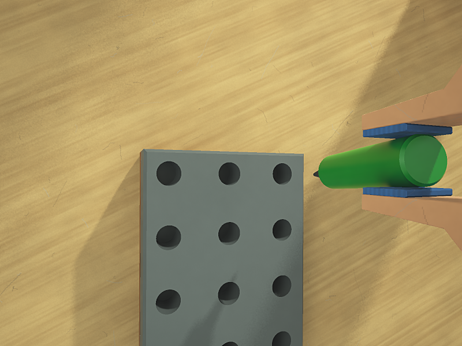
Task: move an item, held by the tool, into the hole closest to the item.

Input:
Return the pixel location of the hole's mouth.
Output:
(282, 174)
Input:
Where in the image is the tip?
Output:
(314, 174)
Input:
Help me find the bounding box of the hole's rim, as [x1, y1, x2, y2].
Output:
[272, 163, 291, 184]
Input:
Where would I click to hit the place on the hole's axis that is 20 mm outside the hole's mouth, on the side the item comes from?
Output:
(297, 174)
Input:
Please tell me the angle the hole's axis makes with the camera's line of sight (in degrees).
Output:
30°
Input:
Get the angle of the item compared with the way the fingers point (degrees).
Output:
12°
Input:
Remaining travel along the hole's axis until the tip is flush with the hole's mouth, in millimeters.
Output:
43.9 mm
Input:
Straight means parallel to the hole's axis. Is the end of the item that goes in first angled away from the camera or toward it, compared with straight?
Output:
away
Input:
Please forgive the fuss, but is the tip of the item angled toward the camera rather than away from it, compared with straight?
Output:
No
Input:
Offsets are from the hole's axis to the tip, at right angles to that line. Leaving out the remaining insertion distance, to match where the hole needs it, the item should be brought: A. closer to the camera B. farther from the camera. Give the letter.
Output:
B
